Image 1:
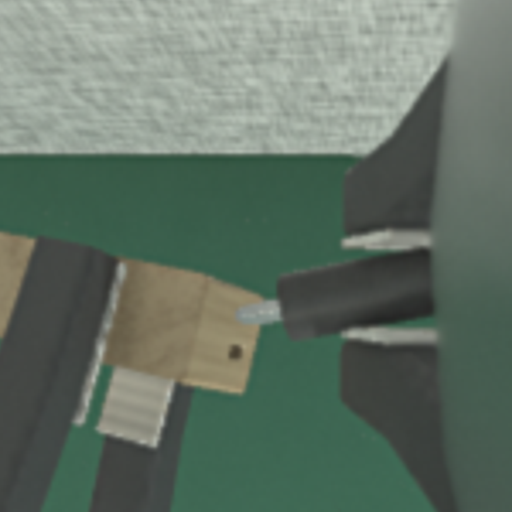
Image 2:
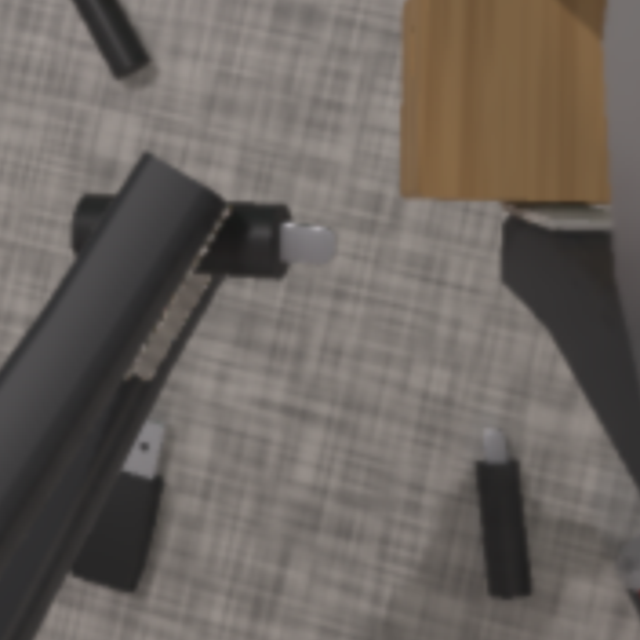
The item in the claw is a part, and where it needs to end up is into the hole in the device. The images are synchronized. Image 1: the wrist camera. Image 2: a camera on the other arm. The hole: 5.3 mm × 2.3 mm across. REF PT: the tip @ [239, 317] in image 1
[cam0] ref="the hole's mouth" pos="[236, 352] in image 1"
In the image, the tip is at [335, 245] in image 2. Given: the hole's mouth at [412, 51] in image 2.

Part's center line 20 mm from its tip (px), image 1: [390, 288]
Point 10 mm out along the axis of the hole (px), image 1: [298, 366]
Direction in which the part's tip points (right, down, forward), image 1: [-0.89, 0.18, 0.42]
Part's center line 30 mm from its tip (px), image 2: [109, 230]
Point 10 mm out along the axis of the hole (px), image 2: [327, 48]
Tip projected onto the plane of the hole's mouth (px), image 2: [403, 247]
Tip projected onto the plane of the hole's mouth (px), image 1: [184, 305]
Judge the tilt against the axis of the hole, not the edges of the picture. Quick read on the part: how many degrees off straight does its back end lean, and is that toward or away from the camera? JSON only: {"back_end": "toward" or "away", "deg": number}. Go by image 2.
{"back_end": "away", "deg": 23}
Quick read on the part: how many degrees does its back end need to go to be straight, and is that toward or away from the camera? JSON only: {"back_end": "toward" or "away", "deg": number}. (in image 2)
{"back_end": "toward", "deg": 23}
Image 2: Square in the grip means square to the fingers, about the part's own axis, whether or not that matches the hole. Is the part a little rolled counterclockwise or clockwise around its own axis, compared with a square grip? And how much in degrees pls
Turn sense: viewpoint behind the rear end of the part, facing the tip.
Clockwise, 14 degrees
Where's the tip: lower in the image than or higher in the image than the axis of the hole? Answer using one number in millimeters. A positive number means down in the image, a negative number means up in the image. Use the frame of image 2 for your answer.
+23.2
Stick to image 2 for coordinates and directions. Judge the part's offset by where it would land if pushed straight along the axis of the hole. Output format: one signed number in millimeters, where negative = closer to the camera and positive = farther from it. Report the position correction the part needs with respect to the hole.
-3.1
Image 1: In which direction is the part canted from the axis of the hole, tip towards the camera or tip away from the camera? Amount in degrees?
Towards, 2 degrees
